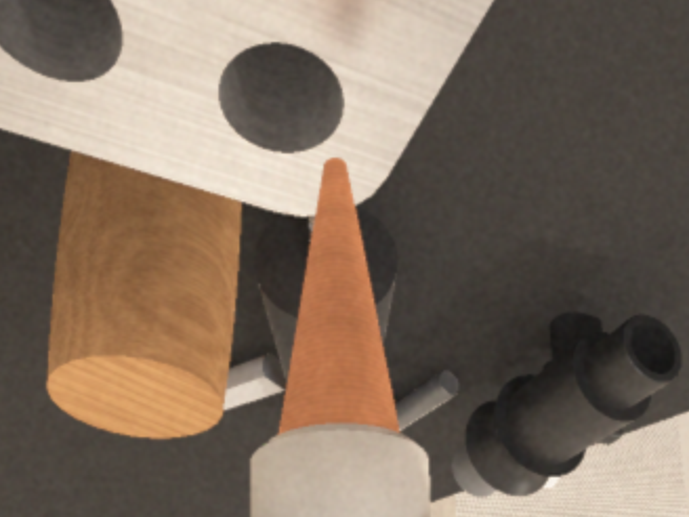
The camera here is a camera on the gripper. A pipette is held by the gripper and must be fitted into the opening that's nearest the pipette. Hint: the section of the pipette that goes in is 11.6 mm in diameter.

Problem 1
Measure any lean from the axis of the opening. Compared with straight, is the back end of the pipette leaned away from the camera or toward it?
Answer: Away from the camera

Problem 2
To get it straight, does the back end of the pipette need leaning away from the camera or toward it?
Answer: Toward the camera

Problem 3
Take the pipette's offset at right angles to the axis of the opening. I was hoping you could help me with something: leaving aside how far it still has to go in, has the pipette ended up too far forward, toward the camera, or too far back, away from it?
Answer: forward

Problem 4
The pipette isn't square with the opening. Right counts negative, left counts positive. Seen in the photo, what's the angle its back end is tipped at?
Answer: -2°

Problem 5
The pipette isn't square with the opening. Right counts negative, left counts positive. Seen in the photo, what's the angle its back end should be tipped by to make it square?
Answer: 2°

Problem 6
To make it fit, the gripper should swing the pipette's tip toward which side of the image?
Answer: Right

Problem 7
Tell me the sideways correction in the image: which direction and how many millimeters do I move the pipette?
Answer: Left, 6 mm

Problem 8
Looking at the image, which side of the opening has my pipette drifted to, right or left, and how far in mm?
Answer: Right, 6 mm
